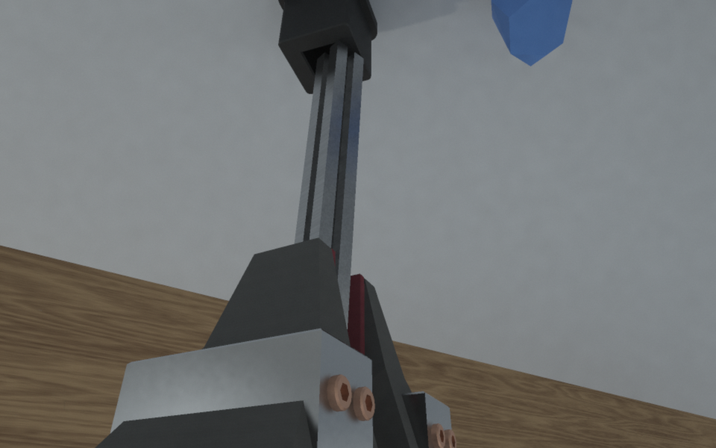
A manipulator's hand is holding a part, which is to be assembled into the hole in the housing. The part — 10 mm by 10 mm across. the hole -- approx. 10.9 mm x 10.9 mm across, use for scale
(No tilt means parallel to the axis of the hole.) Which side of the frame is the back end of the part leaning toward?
Left
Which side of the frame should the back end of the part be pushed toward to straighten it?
Right
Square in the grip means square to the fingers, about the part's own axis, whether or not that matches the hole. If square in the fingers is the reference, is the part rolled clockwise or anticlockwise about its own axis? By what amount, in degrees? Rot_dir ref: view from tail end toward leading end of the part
21.8° anticlockwise
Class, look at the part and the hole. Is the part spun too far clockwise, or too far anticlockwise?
anticlockwise
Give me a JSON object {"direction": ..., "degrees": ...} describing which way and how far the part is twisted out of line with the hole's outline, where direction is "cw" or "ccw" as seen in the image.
{"direction": "ccw", "degrees": 29.0}
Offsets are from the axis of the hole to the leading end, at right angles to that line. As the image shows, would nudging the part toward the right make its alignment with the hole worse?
Yes
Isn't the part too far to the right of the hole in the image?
Yes
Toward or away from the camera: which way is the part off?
Toward the camera
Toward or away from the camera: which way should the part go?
Away from the camera
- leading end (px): (340, 58)
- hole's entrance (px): (326, 62)
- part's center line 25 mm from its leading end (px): (334, 122)
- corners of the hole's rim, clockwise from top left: (302, 53), (336, 43), (349, 70), (316, 79)
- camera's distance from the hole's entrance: 16.0 cm
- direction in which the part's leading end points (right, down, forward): [0.05, -0.87, 0.49]
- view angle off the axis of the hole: 41.8°
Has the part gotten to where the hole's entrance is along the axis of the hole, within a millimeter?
yes
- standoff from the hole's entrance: 0 mm
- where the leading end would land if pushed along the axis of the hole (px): (340, 58)
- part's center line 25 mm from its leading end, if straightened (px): (337, 121)
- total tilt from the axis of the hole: 2.0°
